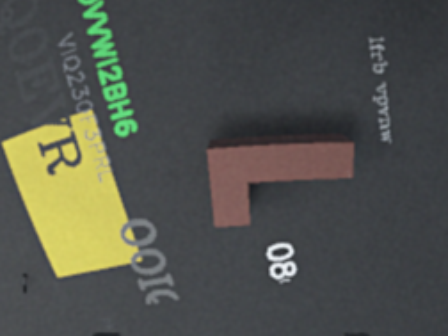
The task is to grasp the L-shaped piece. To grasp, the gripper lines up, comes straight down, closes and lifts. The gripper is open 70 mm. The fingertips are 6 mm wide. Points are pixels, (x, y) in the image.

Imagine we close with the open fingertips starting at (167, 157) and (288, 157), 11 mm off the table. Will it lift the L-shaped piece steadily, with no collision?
No
